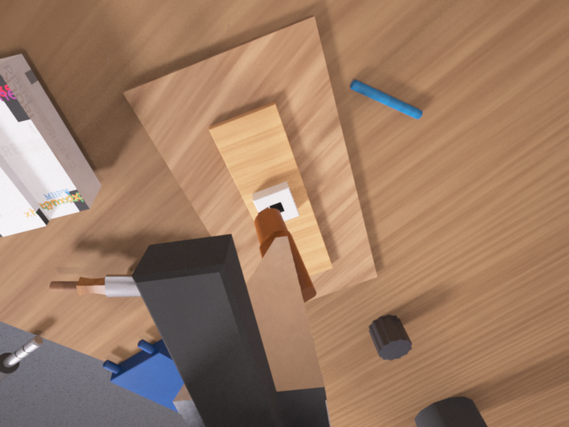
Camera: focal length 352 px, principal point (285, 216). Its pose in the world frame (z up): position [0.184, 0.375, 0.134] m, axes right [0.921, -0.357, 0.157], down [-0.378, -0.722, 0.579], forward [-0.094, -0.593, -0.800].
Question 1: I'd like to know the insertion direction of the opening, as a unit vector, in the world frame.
[0.00, 0.00, -1.00]

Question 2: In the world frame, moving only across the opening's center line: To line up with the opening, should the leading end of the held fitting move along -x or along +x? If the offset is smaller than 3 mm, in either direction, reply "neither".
+x

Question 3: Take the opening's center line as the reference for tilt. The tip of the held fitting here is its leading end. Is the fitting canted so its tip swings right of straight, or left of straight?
Left

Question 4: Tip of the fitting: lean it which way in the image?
Right

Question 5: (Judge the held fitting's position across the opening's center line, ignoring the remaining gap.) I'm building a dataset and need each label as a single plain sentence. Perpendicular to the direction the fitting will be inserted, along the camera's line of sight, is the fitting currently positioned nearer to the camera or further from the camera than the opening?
It is positioned nearer to the camera.

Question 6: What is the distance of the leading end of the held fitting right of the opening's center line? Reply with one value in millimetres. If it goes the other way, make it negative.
-6

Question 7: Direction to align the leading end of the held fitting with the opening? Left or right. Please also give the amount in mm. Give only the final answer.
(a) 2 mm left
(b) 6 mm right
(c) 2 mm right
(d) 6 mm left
b

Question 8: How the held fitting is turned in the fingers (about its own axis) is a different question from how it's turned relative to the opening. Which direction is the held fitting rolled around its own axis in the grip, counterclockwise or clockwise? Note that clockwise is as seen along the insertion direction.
Counterclockwise

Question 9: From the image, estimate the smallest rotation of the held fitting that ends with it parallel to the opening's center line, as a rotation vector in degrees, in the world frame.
[5, -5, 0]

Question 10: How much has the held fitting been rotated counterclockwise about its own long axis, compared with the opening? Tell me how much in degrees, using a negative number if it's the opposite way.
10

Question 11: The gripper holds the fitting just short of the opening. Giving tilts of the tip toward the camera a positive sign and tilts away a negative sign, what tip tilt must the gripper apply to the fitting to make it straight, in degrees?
+6°
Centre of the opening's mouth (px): (277, 208)
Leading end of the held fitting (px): (265, 213)
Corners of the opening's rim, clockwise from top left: (268, 205), (281, 201), (285, 211), (273, 215)
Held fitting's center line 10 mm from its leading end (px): (269, 224)
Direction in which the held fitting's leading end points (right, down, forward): [-0.21, -0.48, 0.85]
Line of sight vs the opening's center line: 35 degrees
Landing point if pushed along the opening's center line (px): (263, 203)
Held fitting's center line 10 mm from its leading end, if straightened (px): (268, 226)
